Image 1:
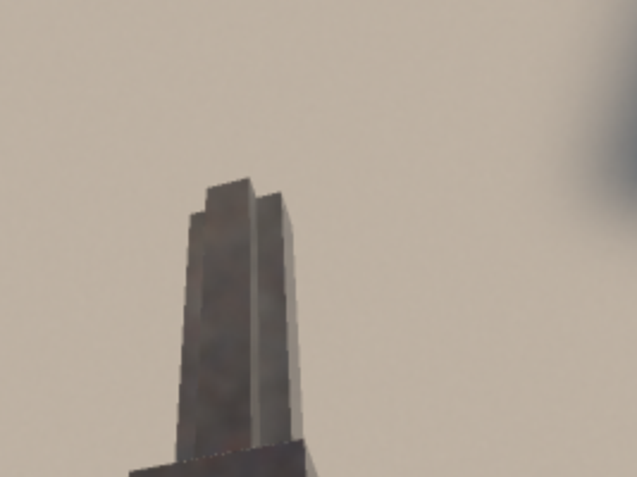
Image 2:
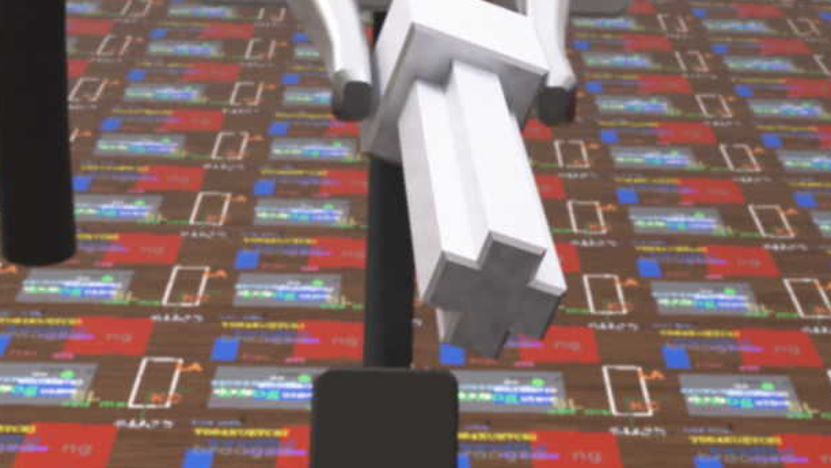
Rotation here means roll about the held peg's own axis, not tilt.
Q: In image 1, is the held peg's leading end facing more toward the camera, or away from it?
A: away

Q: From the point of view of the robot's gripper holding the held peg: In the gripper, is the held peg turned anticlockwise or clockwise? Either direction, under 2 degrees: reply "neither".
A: anticlockwise
